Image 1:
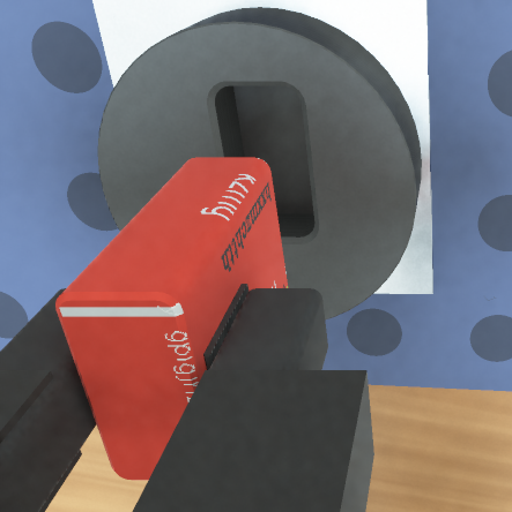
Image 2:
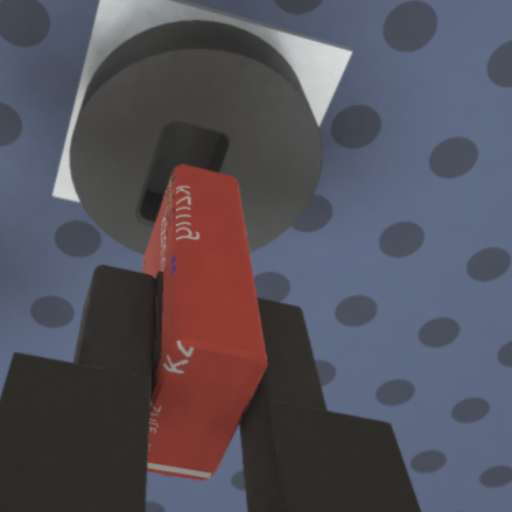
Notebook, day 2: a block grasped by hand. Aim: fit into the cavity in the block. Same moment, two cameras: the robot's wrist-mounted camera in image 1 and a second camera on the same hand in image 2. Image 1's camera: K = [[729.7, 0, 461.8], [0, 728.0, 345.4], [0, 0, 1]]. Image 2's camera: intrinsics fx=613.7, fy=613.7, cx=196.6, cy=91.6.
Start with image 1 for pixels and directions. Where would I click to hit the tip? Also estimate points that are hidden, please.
(240, 235)
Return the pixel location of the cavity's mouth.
(265, 167)
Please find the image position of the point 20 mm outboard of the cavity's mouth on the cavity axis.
(244, 196)
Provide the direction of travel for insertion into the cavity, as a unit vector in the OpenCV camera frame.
[0.01, -0.53, 0.85]
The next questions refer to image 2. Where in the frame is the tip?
(189, 222)
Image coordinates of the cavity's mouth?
(183, 180)
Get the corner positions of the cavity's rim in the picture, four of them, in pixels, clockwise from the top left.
(168, 122), (233, 138), (196, 234), (136, 220)
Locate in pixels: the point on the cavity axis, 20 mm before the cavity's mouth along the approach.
(184, 220)
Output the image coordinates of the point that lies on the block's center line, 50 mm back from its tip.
(193, 379)
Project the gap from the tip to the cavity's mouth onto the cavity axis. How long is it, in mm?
28.3 mm
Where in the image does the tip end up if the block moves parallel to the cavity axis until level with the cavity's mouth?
(187, 165)
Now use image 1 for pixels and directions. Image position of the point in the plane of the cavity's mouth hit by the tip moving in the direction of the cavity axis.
(270, 190)
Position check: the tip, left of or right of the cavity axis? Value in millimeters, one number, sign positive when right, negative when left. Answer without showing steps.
+0.4
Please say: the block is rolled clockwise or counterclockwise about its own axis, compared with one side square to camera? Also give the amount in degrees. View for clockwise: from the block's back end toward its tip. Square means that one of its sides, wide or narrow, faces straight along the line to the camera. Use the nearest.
counterclockwise, 36 degrees
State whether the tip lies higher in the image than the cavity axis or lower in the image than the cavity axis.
lower
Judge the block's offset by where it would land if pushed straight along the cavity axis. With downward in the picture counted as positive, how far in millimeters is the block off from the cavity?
+6.0 mm
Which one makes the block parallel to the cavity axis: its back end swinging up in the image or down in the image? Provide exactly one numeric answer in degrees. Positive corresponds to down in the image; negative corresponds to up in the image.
-1
